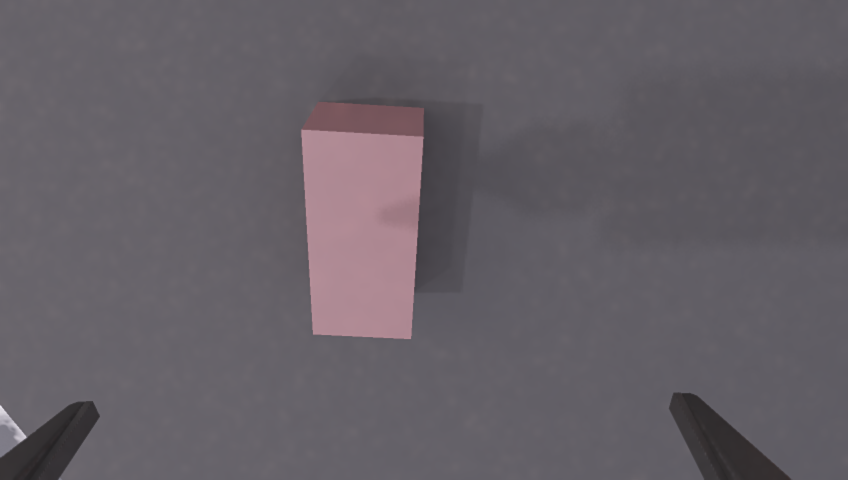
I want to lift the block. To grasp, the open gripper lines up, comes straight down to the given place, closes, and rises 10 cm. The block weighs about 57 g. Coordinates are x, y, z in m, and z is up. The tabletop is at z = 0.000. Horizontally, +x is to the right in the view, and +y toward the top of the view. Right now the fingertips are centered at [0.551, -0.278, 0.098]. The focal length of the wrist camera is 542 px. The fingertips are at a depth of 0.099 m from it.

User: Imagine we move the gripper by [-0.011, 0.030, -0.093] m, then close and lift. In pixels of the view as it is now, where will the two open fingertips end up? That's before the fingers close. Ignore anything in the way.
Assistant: [192, 102] and [537, 94]

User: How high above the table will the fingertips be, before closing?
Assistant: 0.005 m

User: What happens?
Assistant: It slips out as the fingers close.
